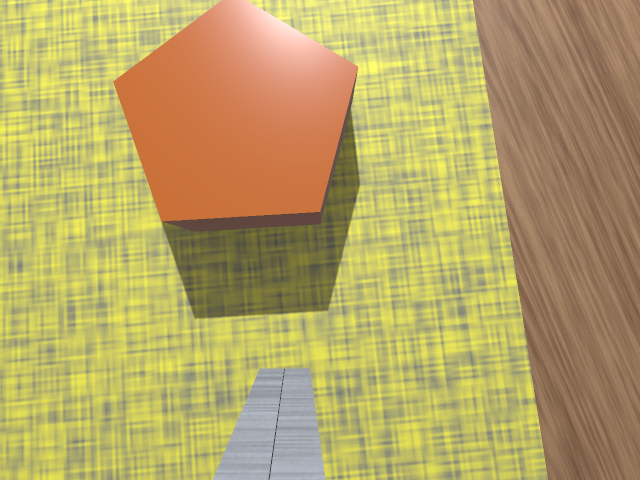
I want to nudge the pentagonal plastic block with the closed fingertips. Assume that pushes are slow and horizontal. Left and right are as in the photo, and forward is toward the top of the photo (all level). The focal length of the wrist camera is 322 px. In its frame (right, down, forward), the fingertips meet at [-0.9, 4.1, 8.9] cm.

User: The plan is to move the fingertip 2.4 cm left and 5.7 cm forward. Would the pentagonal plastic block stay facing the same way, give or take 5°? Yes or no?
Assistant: No
